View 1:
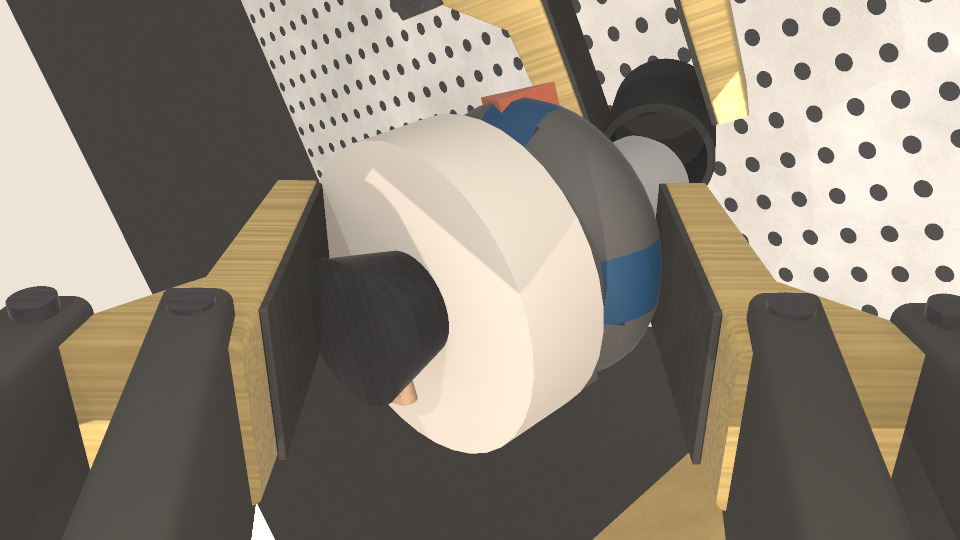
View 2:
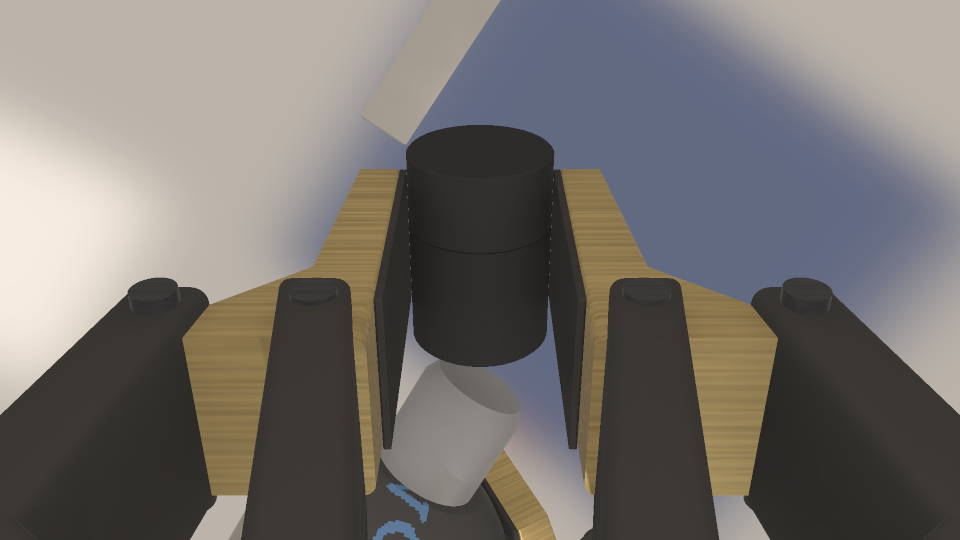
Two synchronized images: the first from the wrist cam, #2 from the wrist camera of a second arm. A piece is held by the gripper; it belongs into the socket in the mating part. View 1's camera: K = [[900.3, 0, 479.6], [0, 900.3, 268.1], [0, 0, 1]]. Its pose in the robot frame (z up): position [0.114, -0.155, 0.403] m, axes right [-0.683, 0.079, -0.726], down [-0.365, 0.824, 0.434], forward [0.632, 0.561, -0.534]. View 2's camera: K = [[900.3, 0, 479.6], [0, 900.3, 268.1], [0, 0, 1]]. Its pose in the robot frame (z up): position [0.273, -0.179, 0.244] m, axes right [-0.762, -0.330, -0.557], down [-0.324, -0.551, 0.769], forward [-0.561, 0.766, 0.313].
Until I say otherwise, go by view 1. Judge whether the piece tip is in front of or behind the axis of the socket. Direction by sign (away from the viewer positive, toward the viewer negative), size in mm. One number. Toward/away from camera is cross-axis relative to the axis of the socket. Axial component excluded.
0

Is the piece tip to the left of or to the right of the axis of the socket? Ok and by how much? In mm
0 mm

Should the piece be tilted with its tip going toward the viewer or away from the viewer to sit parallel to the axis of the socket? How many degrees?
4° away

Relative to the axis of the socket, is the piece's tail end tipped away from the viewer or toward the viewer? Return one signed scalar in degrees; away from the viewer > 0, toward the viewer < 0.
4

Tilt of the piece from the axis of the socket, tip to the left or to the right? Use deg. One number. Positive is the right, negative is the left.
32
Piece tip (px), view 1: x=651, y=182
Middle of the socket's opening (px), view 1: x=655, y=160
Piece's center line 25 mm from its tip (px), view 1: x=546, y=235
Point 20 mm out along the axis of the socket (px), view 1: x=647, y=209
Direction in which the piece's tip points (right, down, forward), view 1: [0.72, -0.36, 0.60]
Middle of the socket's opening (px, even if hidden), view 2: x=480, y=330
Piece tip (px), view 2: x=480, y=384
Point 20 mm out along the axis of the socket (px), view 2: x=480, y=437
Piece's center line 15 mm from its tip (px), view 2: x=431, y=460
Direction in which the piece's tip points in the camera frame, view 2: [0.51, -0.82, -0.25]
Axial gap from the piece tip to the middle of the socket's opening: 10 mm
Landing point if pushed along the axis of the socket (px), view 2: x=480, y=330
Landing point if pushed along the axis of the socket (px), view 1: x=655, y=160

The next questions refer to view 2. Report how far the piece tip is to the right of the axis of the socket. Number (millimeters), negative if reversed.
0

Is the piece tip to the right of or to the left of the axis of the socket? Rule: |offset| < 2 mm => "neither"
neither
